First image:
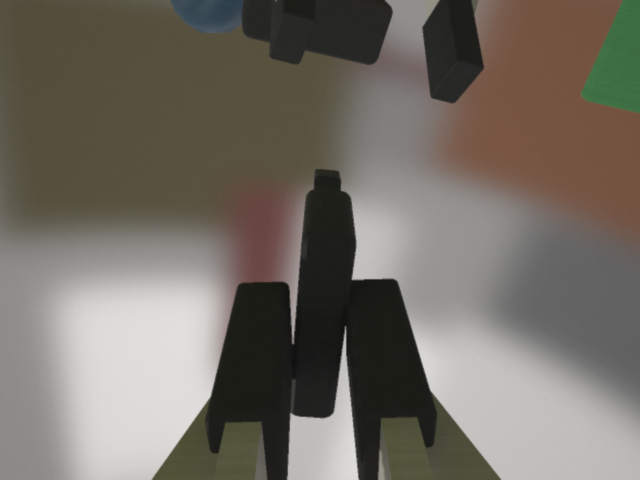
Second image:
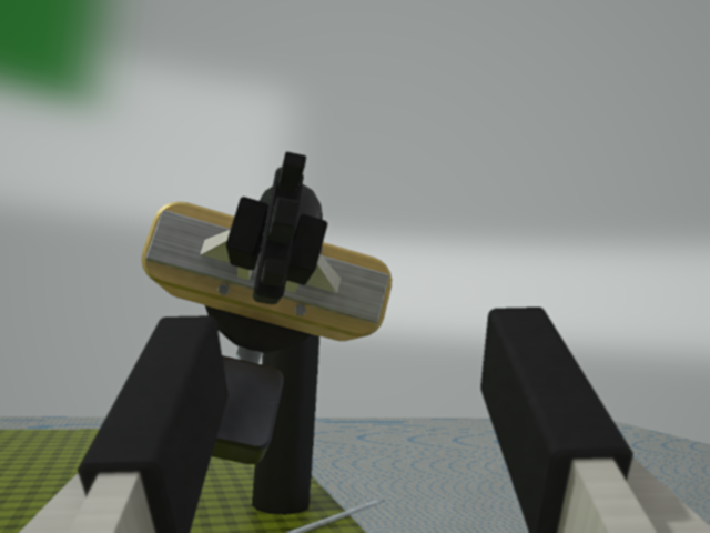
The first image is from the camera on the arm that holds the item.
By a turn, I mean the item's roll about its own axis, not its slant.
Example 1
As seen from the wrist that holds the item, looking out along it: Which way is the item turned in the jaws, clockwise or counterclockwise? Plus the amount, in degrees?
6 degrees clockwise

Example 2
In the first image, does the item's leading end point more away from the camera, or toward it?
away

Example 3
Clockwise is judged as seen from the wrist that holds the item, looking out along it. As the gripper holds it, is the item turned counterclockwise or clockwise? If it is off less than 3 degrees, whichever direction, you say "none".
clockwise

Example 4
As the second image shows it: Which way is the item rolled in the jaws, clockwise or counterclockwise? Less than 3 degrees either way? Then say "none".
counterclockwise
